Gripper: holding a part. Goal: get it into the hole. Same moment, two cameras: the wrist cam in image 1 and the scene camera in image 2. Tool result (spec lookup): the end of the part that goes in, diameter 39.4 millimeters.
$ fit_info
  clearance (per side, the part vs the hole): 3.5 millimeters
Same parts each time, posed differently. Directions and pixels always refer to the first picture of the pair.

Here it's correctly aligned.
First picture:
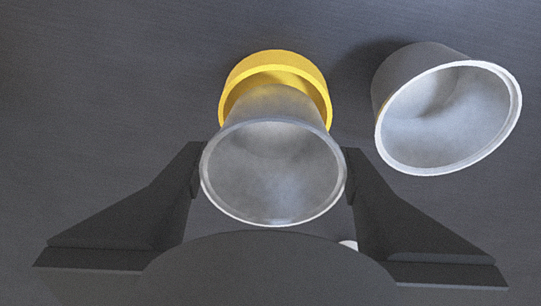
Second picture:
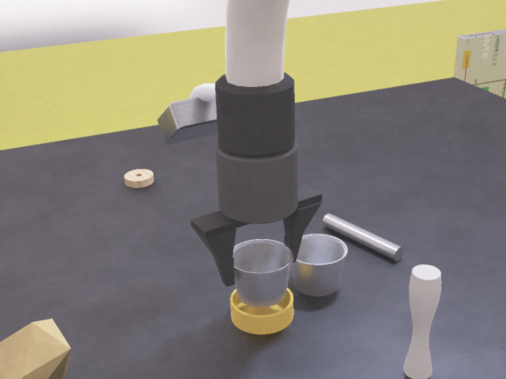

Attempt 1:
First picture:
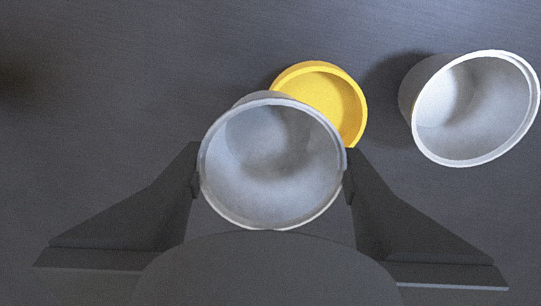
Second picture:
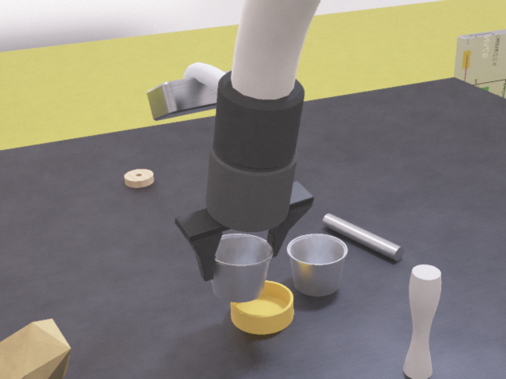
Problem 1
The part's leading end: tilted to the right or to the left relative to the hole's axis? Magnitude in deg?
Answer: Left, 5°
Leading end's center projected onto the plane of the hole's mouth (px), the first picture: (269, 120)
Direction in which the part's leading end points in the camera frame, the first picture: [-0.05, -0.42, 0.90]
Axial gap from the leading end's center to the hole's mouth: 18.1 mm

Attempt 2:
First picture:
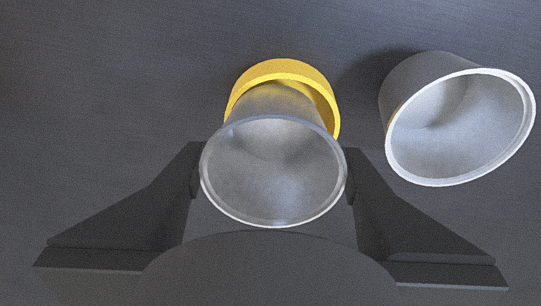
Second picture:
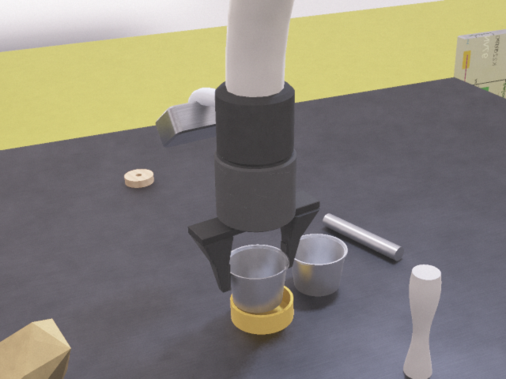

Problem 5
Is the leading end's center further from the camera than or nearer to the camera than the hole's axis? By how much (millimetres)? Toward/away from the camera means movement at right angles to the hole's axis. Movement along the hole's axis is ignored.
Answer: Nearer, 1.2 mm

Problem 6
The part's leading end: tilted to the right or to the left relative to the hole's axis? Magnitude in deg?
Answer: 0°
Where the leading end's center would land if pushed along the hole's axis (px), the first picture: (274, 126)
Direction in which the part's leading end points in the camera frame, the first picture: [0.03, -0.59, 0.80]
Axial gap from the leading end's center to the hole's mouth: 0.2 mm

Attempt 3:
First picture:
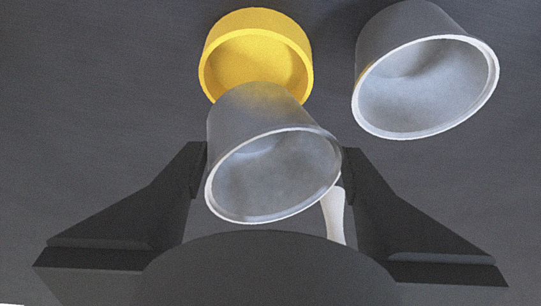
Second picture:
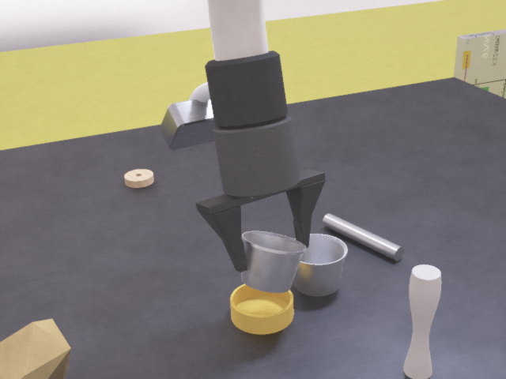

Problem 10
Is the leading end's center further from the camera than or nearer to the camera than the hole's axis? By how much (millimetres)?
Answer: Further, 6.6 mm

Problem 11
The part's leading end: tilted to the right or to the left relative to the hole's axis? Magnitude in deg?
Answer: Left, 18°
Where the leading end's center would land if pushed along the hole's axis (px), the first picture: (255, 93)
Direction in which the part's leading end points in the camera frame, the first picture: [-0.28, -0.70, 0.66]
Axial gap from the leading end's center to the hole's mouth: 17.4 mm
